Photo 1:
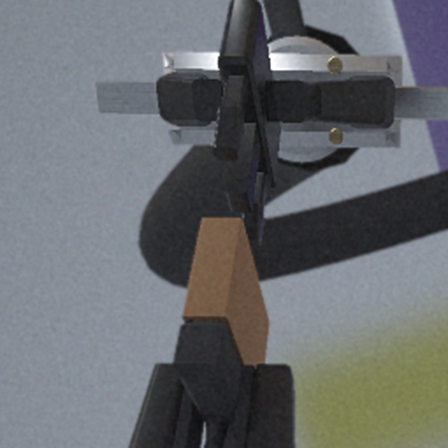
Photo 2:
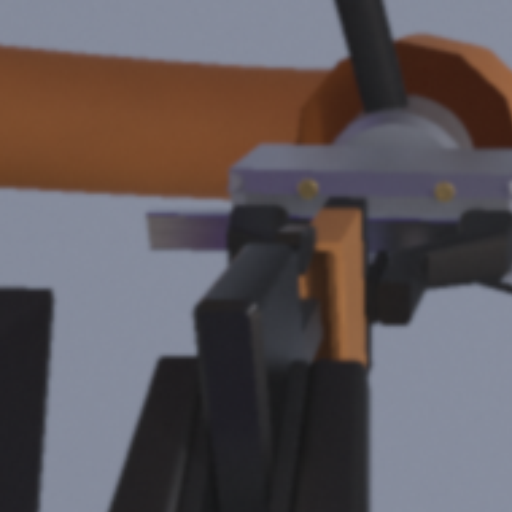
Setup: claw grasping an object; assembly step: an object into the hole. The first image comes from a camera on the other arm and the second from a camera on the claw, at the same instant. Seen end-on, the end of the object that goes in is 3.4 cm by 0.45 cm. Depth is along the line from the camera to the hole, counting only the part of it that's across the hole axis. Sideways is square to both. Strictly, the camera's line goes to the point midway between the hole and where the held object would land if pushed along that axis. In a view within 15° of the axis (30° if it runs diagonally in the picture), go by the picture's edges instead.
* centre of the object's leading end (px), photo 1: (238, 203)
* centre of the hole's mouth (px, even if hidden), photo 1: (240, 275)
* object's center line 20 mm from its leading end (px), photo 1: (248, 139)
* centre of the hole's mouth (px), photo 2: (323, 344)
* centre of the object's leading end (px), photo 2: (307, 317)
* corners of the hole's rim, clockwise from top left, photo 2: (302, 249), (334, 250), (343, 432), (313, 431)
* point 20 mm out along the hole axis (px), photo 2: (301, 393)
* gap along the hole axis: 11.9 mm
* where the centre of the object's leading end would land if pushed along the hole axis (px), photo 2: (320, 292)
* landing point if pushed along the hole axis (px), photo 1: (231, 246)
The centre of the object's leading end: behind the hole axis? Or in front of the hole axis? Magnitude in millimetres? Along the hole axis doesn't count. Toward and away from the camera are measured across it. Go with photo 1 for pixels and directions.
9.4 mm in front
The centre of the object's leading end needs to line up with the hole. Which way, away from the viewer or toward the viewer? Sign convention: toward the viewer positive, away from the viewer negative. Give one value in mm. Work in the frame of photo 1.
-9.4
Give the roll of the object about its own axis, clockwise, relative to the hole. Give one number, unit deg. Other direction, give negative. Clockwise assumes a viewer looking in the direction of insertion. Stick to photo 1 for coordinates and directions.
0
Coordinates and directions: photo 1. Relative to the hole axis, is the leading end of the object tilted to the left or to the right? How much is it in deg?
1° right
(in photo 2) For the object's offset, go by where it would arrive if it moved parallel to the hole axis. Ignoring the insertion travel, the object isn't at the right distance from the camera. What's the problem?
It's too close to the camera.
